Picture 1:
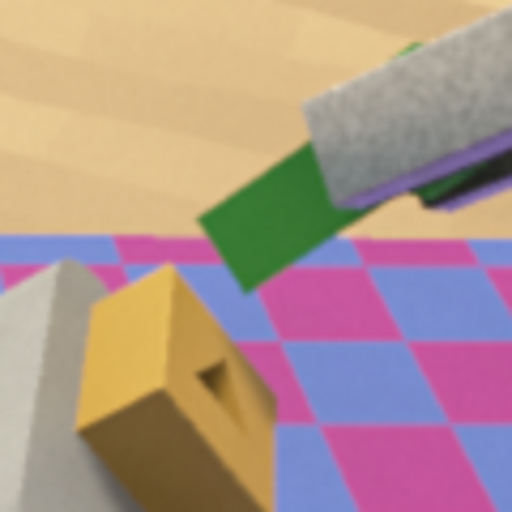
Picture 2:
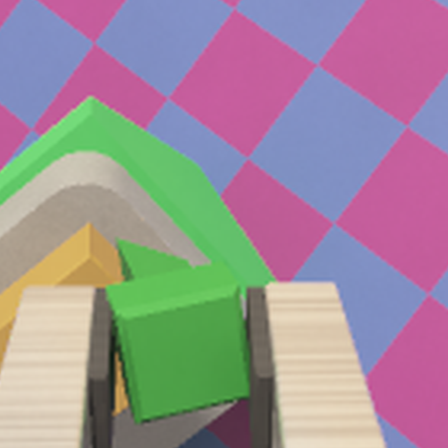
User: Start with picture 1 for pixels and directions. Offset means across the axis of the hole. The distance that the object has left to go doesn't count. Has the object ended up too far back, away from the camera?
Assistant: Yes

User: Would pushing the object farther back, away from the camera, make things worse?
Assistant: Yes

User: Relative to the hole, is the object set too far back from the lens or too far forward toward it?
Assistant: Too far back from the lens, 13.2 mm.

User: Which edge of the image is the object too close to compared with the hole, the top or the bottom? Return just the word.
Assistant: top

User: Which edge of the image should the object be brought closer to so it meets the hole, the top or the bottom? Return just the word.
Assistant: bottom

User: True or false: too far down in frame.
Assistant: False

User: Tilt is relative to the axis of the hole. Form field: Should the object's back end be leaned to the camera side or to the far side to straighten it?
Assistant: The back end should be leaned 7.7° to the camera side.

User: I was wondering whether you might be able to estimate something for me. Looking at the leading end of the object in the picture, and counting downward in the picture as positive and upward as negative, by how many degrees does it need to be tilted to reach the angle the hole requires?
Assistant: -5.5°

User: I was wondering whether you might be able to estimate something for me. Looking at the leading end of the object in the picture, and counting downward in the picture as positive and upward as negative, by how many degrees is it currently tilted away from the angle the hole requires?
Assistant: +5.5°
